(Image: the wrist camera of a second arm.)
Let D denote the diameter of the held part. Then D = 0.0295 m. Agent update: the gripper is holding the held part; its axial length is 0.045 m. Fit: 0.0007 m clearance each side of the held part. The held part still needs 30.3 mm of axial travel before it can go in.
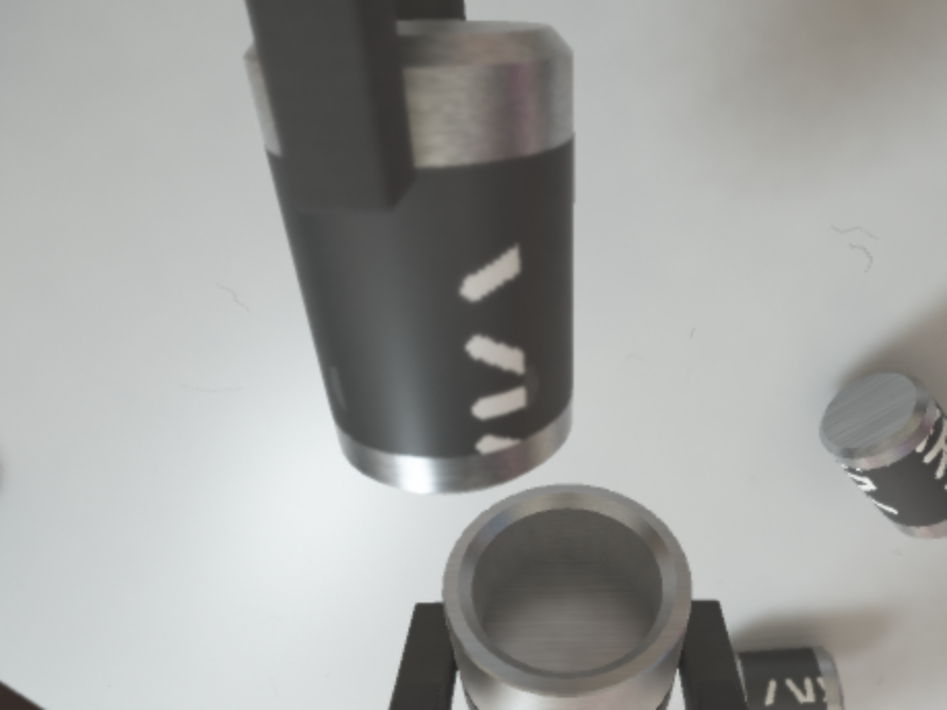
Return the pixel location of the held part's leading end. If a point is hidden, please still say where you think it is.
(459, 430)
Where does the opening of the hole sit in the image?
(567, 574)
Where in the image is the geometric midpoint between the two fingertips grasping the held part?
(410, 144)
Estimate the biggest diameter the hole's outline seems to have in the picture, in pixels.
194 px
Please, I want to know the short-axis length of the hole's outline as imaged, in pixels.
163 px
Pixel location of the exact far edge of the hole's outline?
(556, 501)
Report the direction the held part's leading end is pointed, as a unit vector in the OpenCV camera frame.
[0.00, 0.83, 0.56]
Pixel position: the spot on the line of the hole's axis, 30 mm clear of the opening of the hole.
(566, 438)
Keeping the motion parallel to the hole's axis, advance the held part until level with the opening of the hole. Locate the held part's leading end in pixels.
(481, 568)
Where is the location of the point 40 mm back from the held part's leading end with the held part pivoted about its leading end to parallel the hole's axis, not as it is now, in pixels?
(406, 99)
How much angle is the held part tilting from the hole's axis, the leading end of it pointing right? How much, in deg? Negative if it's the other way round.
-1.1
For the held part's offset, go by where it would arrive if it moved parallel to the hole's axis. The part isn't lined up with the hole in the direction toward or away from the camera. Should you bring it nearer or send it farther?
Nearer
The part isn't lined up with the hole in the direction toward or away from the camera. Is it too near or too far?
Too far
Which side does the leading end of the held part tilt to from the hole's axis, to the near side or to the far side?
Near side
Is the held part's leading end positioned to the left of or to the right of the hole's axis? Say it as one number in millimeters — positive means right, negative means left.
-13.6
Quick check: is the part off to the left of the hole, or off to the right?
It's off to the left.
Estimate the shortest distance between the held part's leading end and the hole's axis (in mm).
13.9 mm
